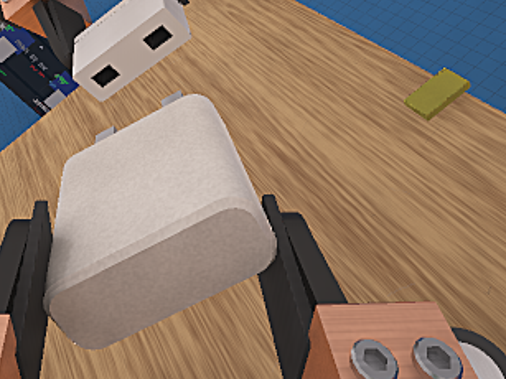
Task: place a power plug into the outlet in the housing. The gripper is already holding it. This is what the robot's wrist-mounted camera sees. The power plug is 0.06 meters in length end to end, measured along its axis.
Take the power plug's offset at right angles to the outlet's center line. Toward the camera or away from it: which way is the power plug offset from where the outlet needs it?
Away
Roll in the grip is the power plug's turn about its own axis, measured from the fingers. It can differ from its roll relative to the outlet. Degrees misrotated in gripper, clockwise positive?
-29°
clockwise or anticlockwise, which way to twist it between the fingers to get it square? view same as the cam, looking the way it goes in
clockwise
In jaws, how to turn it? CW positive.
+29°
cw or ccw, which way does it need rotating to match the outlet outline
ccw
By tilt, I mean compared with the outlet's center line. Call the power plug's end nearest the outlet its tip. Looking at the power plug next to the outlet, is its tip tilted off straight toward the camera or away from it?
Its tip is tilted off away from the camera.
